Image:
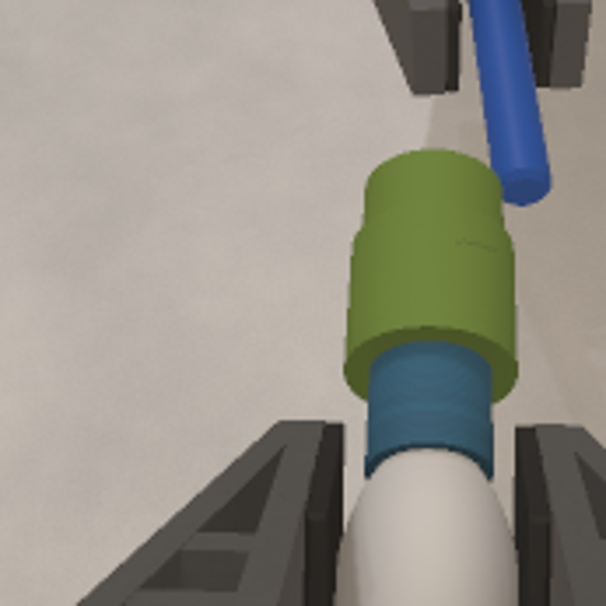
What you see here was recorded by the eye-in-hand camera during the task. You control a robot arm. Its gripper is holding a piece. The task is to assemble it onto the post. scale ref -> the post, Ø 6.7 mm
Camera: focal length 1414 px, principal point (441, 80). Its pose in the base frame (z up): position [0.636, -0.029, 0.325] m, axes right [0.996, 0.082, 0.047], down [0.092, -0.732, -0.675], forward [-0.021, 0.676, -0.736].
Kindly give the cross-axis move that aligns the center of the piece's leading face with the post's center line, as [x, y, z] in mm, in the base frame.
[10.6, 1.6, -4.7]

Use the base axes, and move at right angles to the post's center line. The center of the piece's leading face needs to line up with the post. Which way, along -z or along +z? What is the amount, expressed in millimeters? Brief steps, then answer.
Move right ≈ 9.9 mm, along [0.98, 0.16, 0.15]
Move to the far side ≈ 6.2 mm, along [0.15, 0.00, -0.99]
z: 9.9 × 0.15 + 6.2 × -0.99 = -4.7 mm
So: -z, 4.7 mm

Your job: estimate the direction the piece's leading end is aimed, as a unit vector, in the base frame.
[-0.07, 1.00, 0.00]

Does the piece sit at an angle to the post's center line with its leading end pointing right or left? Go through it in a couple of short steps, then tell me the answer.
Leading end at (433, 191)
30 mm back along its center line: (429, 442)
If it were straight, that would be at (458, 439)
The difference has a component of 29.3 px left
At about 10.62 px/mm, that's 29.3 / 10.62 = 2.8 mm
Its back end leans asin(2.8 / 30) = 5° that way, so its leading end points right
So: right

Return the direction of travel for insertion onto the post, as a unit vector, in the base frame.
[-0.16, 0.99, -0.02]

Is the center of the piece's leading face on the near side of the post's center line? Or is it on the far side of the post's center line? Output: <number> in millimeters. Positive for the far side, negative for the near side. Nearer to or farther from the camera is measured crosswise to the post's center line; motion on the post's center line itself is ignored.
-6.2

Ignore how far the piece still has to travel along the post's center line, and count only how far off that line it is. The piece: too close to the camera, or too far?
Too close

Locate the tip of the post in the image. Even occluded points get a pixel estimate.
(524, 192)

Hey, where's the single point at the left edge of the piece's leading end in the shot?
(365, 195)

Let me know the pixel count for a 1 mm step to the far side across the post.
5.5

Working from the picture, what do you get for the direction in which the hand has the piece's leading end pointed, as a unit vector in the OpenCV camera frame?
[0.01, -0.73, 0.68]

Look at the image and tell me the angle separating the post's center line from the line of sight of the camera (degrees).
52°

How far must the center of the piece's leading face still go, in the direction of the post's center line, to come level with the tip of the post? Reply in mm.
3.2 mm

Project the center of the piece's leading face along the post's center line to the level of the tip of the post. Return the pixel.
(431, 169)
